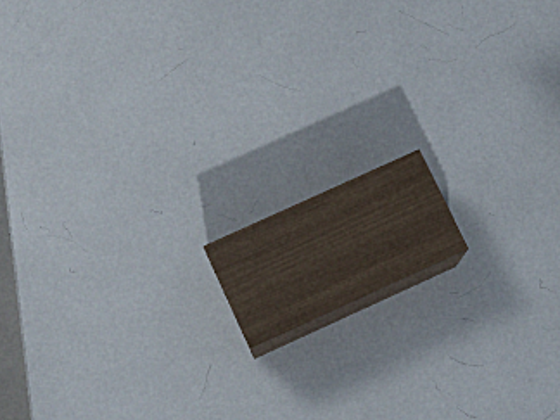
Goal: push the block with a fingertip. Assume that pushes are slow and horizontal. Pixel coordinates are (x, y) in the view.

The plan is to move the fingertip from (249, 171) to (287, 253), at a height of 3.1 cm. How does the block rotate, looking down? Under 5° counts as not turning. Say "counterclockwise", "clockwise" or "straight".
counterclockwise
